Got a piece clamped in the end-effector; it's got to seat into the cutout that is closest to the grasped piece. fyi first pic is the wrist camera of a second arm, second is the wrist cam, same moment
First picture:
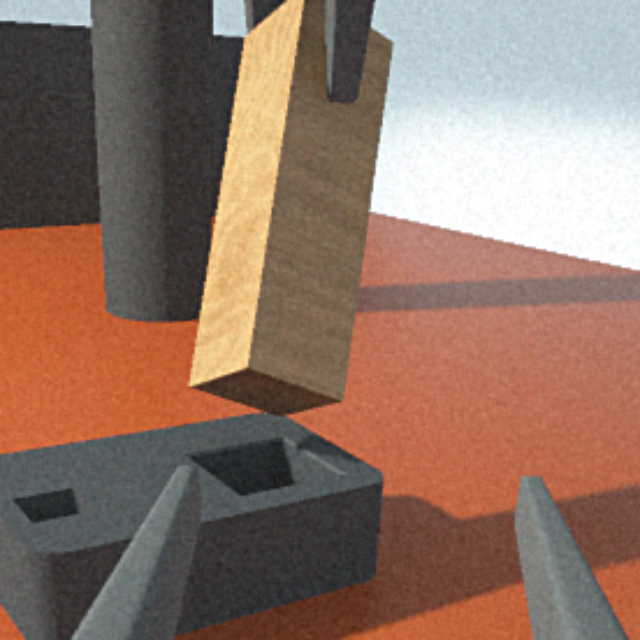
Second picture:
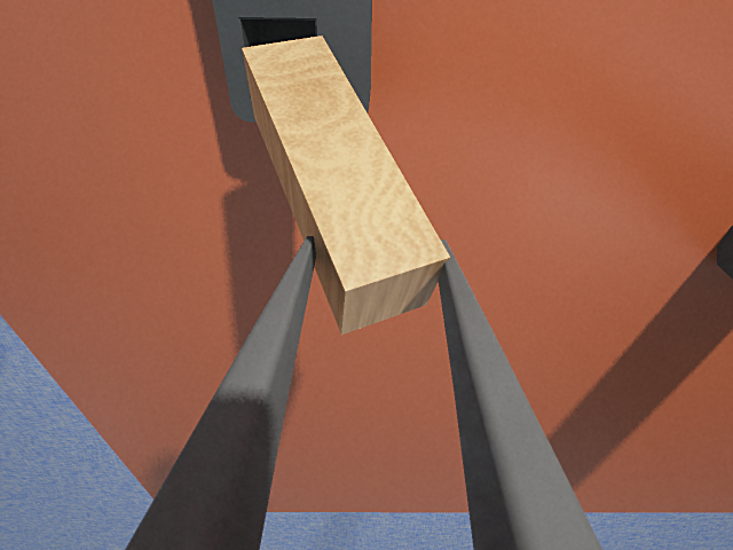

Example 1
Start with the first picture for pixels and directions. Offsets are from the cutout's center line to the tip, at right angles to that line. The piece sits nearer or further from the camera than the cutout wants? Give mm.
Further, 7.2 mm.

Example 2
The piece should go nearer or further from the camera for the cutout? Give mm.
Nearer, 7.2 mm.

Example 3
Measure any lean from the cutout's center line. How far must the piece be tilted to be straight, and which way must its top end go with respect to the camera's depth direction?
34 degrees, top end toward the camera

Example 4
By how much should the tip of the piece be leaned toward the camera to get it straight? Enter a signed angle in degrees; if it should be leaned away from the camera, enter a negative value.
-34°

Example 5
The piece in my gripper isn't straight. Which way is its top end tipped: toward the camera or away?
Away from the camera.

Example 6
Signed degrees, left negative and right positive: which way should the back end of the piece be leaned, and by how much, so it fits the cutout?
-7°
